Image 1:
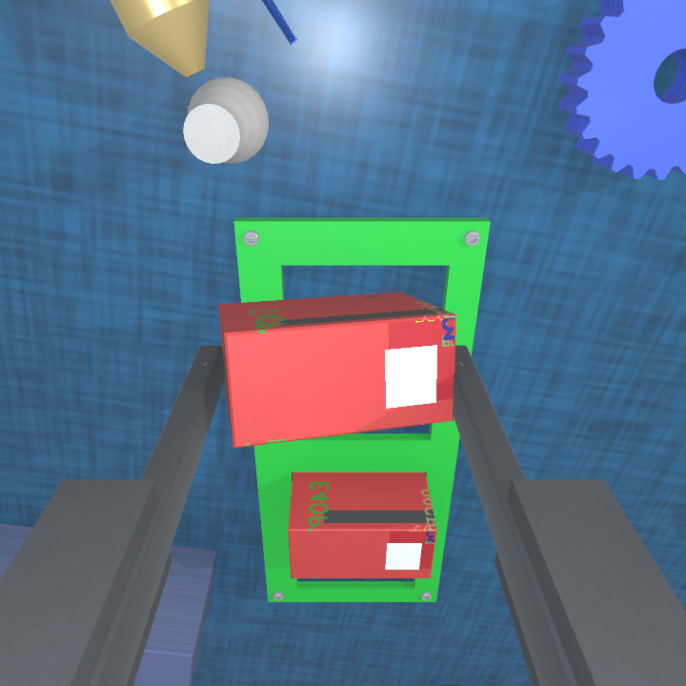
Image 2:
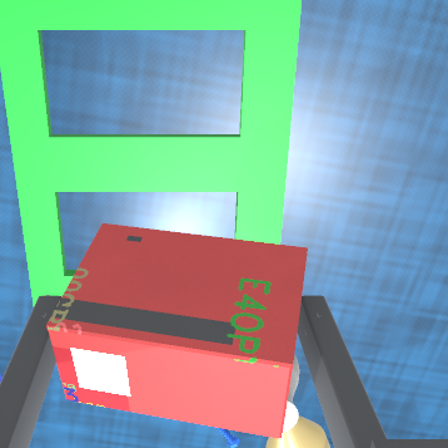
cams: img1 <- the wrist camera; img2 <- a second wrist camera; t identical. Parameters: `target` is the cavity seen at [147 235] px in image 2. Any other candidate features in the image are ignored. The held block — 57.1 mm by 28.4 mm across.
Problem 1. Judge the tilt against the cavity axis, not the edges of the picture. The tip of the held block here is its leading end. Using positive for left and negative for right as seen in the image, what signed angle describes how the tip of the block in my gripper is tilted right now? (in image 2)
-13°
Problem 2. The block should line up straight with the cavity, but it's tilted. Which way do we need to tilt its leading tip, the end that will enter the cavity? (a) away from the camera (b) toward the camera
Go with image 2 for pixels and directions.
a
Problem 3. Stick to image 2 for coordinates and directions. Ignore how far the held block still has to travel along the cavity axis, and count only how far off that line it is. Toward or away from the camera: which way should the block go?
Away from the camera
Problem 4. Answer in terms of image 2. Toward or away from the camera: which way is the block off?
Toward the camera
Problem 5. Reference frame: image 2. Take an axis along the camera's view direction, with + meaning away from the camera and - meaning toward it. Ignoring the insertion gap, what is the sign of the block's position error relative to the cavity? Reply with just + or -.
-
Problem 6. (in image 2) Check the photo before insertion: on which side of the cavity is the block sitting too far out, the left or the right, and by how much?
The right, 17.3 mm
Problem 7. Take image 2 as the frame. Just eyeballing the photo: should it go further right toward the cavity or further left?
It should go further left.
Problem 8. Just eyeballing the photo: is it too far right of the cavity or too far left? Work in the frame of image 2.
It's too far right.
